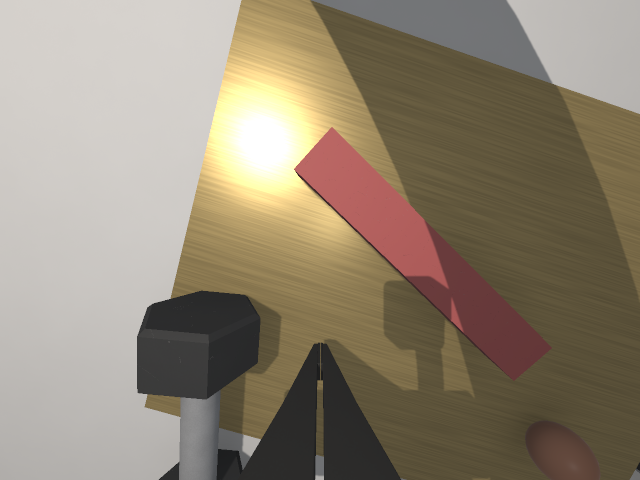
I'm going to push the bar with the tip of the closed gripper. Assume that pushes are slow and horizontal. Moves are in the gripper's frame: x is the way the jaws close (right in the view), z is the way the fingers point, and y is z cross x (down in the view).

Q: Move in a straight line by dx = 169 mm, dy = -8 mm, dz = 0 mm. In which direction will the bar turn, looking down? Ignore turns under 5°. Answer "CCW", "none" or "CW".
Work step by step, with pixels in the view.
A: The push goes from [320, 349] to [567, 340].
In the view, it goes mostly right.
The center of mass is at [419, 257]. Projected to the push's height, it's at [424, 260].
The push's line passes below the center of mass.
Pushing right, below the center of mass, turns it counterclockwise.
Answer: CCW
